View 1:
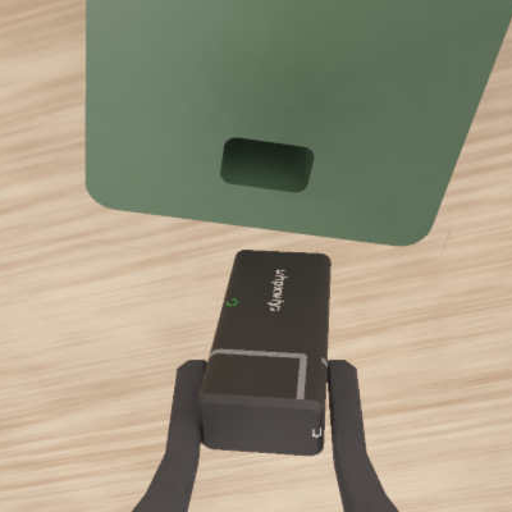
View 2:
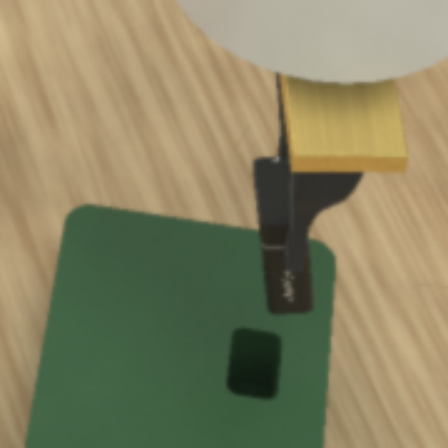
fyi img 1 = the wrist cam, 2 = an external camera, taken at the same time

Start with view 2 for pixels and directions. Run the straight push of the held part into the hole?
No. Swing the held part's tail end 8 deg to the right and 7 deg away from the viewer, pivoting on its tip. Turn it 10 deg clockwise, as seen from its tail end. Move the held part 5 mm to the left and 5 mm toward the viewer. Then push it straight in.
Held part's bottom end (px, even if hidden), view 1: [283, 272]
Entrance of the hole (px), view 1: [266, 165]
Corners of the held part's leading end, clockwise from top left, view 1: [240, 250], [326, 255], [325, 294], [241, 290]
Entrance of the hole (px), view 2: [254, 363]
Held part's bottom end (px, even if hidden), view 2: [287, 282]
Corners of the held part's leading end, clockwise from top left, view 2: [265, 253], [303, 250], [310, 311], [271, 313]
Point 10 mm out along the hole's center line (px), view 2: [258, 340]
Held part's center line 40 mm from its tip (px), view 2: [279, 193]
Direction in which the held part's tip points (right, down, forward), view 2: [0.21, 0.66, 0.72]
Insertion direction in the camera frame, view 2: [0.05, 0.73, 0.68]
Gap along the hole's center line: 30 mm
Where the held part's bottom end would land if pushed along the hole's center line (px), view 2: [275, 352]
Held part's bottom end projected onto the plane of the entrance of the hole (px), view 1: [282, 185]
